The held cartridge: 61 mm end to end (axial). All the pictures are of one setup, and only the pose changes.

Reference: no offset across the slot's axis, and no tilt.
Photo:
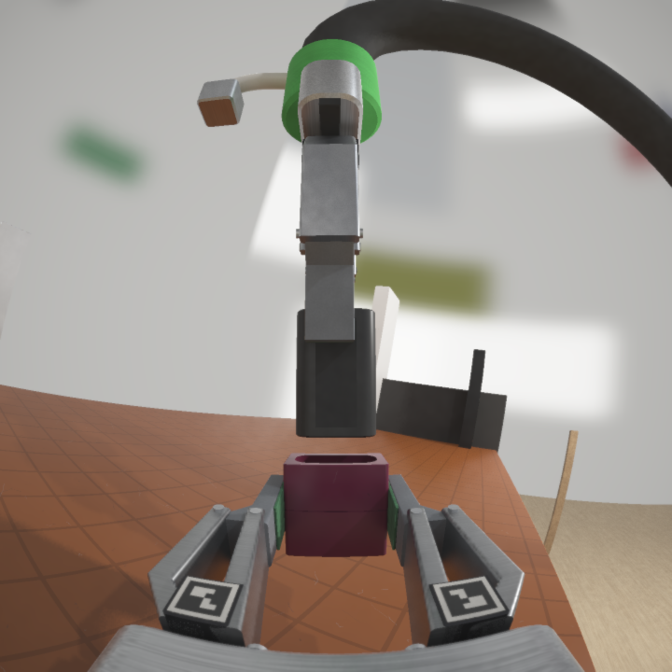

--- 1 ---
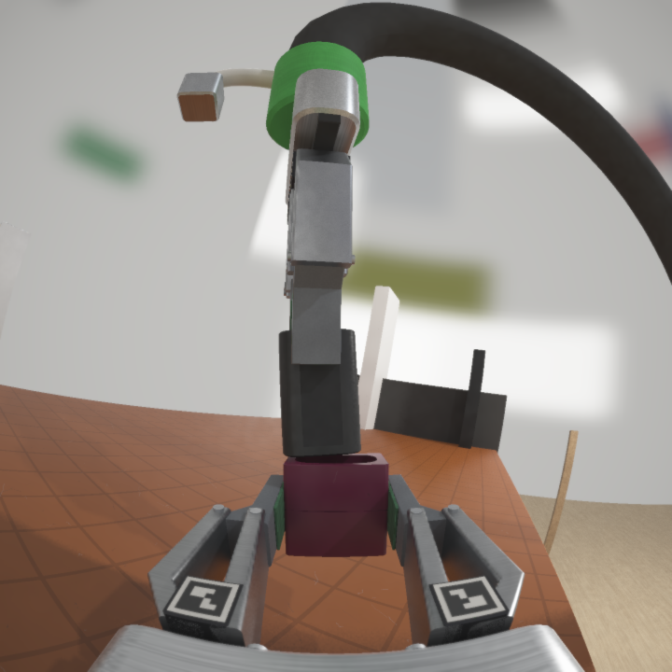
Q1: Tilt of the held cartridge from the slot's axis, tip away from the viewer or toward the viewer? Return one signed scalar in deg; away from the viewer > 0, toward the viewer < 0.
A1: 0

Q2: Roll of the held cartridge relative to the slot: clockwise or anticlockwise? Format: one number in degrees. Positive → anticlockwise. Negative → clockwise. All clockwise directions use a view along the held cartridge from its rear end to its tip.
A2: 7

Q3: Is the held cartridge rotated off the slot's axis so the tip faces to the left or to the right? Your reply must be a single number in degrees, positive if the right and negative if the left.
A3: 3

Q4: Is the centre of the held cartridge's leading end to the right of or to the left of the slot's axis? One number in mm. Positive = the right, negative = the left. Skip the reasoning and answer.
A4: -7

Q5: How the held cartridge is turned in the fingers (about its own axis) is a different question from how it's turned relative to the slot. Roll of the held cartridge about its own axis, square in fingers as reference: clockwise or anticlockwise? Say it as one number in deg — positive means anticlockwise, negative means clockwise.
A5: -2

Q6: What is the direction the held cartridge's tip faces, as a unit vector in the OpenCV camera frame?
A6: [0.05, 0.99, -0.16]

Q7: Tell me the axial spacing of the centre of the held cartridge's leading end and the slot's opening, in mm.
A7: 2

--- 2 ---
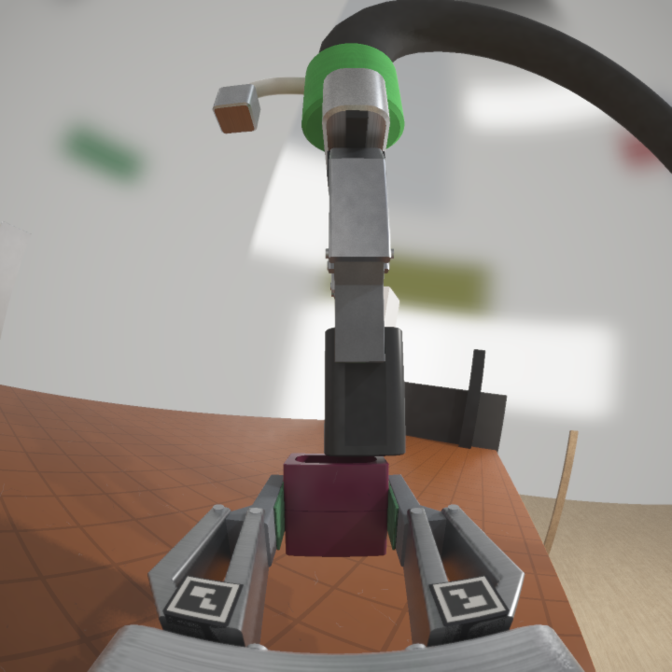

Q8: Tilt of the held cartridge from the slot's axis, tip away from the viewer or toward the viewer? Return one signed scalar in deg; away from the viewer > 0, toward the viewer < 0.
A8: -5

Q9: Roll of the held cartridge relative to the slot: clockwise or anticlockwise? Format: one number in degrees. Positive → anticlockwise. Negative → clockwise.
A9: -2

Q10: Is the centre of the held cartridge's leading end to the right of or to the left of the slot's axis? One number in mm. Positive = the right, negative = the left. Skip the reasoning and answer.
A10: 14

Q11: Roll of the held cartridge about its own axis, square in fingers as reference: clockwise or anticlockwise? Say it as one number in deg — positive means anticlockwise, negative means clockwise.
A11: 0

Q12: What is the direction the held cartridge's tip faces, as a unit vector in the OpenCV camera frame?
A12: [0.00, 0.97, -0.24]

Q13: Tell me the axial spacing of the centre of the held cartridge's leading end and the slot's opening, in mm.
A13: 3

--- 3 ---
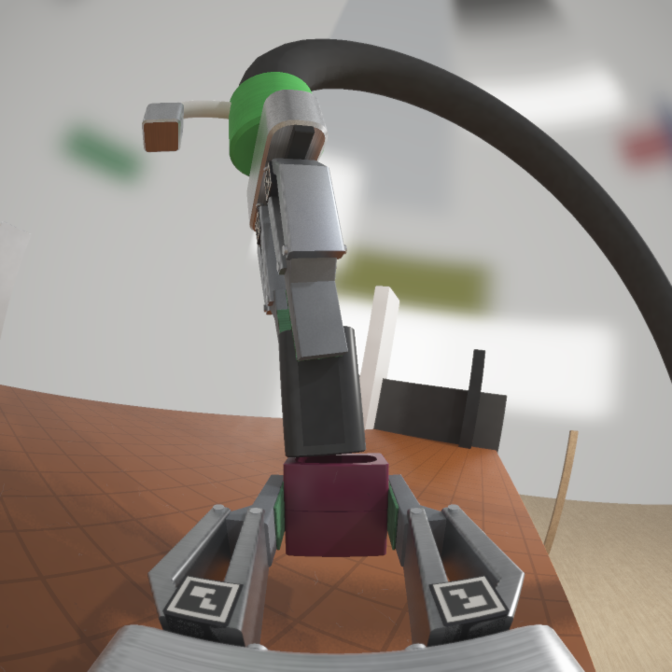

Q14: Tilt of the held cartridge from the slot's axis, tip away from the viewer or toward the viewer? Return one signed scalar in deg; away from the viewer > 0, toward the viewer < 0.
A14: -7

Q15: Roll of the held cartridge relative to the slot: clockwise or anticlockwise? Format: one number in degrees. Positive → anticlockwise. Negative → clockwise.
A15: 1

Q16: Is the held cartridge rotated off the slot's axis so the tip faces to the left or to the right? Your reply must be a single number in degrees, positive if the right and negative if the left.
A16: 5

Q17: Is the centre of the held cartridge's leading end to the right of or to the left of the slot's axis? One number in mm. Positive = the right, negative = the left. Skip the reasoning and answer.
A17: -5

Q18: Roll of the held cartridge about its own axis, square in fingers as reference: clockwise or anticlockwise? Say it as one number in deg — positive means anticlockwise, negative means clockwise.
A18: -18

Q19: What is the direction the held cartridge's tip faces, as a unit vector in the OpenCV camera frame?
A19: [0.08, 0.96, -0.27]

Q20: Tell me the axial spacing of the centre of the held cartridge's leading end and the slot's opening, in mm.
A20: 3

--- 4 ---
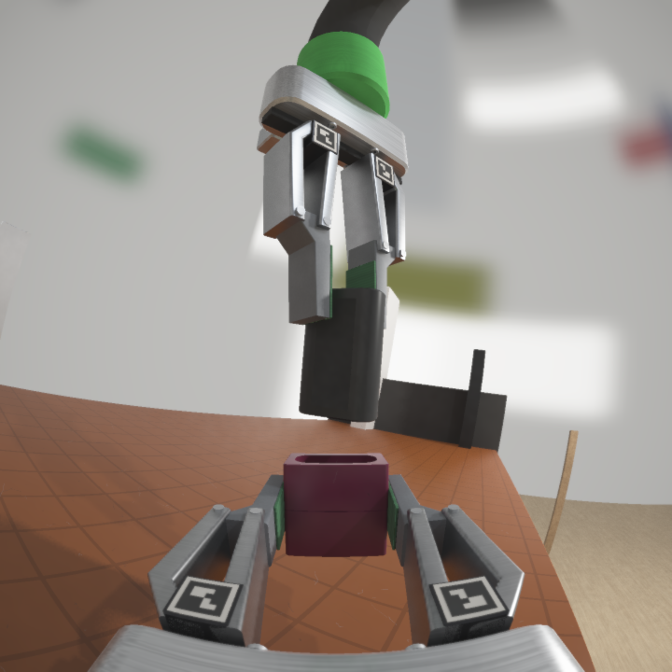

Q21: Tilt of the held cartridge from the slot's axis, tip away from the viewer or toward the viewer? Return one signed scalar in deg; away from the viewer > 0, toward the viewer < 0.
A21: 4

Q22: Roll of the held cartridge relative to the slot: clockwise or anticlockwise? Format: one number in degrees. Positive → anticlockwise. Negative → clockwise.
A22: -25

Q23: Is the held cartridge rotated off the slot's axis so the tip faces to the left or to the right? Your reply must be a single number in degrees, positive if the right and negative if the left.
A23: -4

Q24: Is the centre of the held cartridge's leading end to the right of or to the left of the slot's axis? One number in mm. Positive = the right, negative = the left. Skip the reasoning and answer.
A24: 0

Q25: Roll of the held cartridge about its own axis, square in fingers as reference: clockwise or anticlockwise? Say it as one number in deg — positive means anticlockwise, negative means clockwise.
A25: 25

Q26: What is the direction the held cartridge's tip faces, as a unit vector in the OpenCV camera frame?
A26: [-0.08, 0.99, -0.08]

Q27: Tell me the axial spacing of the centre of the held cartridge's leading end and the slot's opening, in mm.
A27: 21

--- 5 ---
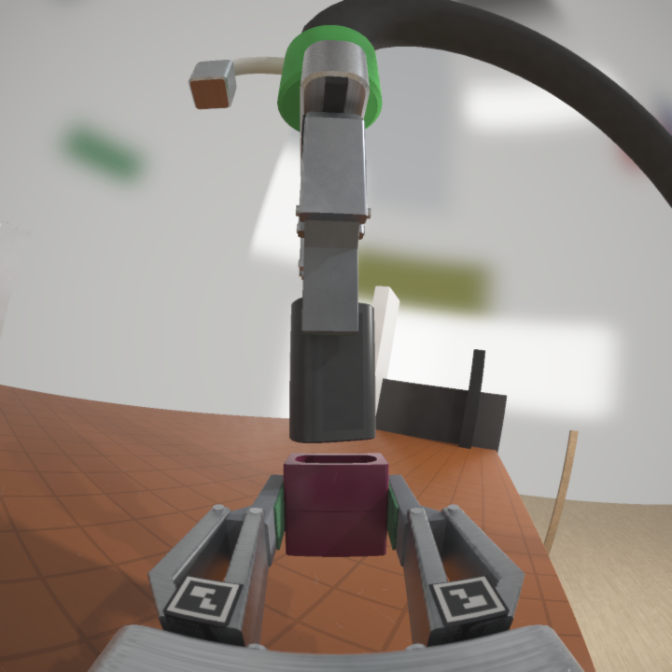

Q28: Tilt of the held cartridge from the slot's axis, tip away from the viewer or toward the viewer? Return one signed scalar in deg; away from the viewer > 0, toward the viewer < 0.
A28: -1

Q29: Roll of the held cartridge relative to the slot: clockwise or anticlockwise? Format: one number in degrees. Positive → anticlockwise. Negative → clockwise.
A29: 26

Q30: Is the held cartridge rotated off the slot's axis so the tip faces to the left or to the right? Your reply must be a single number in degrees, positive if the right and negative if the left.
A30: 0

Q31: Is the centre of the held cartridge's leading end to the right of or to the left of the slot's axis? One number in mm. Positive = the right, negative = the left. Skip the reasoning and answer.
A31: -1

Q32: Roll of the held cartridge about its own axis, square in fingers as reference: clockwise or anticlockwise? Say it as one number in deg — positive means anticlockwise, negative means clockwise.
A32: 22

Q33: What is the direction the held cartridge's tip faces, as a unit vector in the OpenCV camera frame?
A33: [0.00, 0.99, -0.17]

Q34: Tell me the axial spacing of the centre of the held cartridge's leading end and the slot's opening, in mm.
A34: 12

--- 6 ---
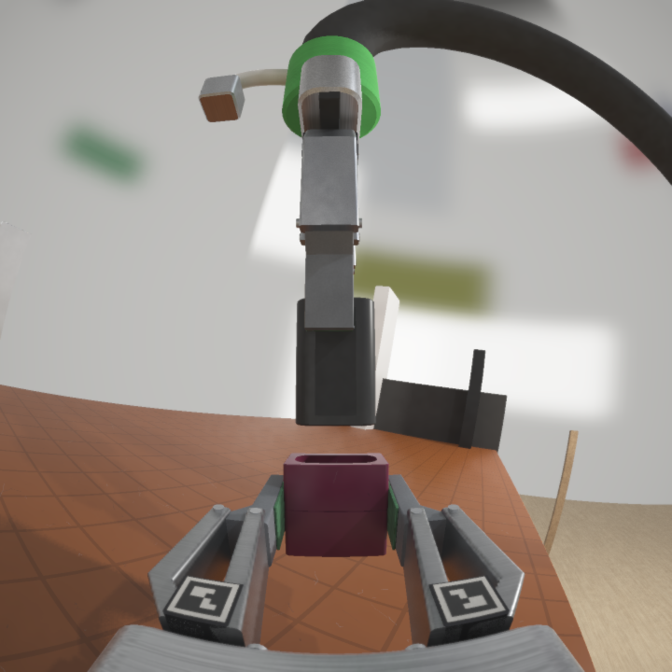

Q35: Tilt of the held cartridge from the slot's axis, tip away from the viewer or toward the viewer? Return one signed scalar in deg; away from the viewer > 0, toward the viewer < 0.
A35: 0

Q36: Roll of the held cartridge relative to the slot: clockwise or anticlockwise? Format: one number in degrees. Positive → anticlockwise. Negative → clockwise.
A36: 0

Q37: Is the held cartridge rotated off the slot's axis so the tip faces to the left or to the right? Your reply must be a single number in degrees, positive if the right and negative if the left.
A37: 0

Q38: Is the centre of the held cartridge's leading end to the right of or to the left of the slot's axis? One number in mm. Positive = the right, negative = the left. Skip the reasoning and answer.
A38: 0

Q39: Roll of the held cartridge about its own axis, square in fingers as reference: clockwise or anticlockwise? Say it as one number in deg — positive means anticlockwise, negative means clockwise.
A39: 0

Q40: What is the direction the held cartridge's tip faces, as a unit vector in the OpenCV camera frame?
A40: [0.00, 0.99, -0.16]

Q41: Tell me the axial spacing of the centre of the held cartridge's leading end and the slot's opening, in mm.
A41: 17

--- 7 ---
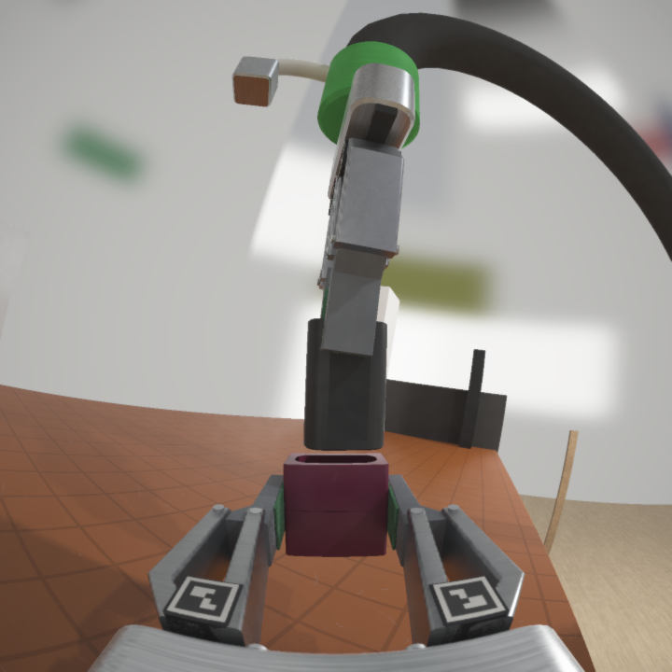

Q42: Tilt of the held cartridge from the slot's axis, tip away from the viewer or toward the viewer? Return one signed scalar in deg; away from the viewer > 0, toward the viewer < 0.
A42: 3

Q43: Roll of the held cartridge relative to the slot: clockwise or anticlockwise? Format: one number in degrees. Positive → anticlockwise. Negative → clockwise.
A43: 9

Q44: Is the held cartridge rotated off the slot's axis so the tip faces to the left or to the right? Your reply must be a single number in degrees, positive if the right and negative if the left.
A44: -2

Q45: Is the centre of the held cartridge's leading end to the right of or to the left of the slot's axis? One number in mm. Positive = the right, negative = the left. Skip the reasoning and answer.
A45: 4

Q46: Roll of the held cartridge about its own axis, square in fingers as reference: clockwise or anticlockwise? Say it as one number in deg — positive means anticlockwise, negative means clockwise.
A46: 0

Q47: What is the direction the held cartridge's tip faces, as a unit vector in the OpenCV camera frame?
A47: [-0.03, 0.99, -0.10]

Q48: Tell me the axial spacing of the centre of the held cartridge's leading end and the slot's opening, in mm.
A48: 6
